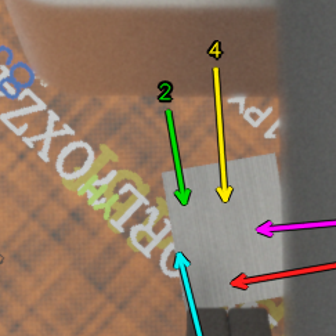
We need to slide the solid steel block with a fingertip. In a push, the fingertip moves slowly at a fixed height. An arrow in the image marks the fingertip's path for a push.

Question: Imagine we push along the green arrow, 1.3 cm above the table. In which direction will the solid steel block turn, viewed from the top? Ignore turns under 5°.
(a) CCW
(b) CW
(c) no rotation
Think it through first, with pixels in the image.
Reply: The push goes from [168, 111] to [184, 202].
In the image, it goes mostly down.
The center of mass is at [228, 231].
The push's line passes left of the center of mass.
Pushing down, left of the center of mass, turns it counterclockwise.
Answer: a
